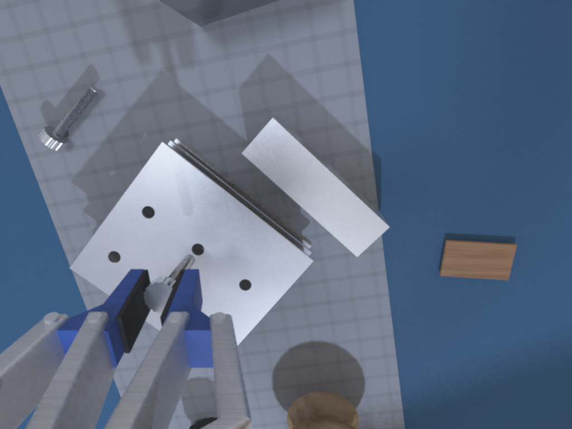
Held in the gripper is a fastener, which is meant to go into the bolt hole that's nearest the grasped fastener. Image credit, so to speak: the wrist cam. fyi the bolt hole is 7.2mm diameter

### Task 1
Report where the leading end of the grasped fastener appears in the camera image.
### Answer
(190, 259)
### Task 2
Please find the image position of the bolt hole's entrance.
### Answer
(197, 249)
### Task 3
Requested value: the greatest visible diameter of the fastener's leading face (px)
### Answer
11 px
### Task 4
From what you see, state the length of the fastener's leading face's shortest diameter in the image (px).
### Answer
10 px
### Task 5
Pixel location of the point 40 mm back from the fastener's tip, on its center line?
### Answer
(163, 294)
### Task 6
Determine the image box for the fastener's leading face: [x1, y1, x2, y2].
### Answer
[184, 254, 195, 264]
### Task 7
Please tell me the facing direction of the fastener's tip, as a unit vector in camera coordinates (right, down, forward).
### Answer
[0.04, -0.25, 0.97]
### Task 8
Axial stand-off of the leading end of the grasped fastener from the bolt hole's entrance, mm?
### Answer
15.6 mm
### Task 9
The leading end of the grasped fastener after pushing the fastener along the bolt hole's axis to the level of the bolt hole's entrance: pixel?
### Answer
(196, 249)
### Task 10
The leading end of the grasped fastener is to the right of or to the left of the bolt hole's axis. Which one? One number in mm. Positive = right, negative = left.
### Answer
-0.6
